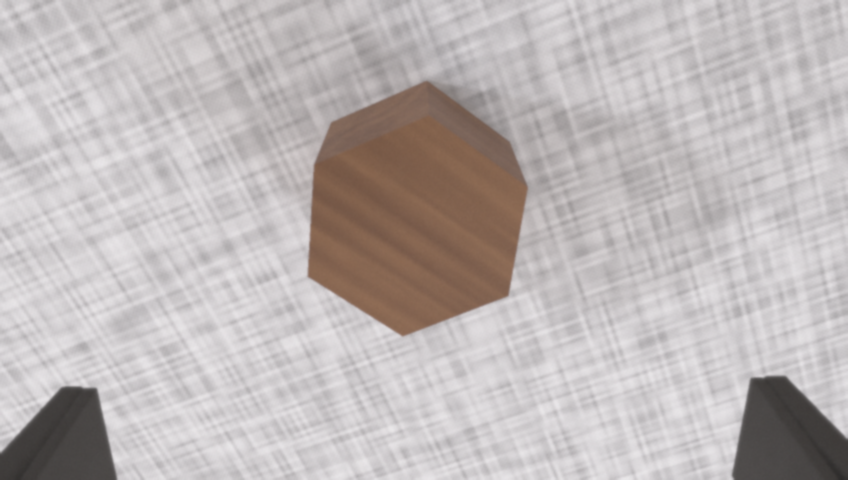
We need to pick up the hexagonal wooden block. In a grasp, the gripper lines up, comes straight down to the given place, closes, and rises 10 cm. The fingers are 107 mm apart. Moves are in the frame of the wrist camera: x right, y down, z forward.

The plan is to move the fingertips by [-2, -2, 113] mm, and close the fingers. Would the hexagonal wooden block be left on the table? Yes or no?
Yes
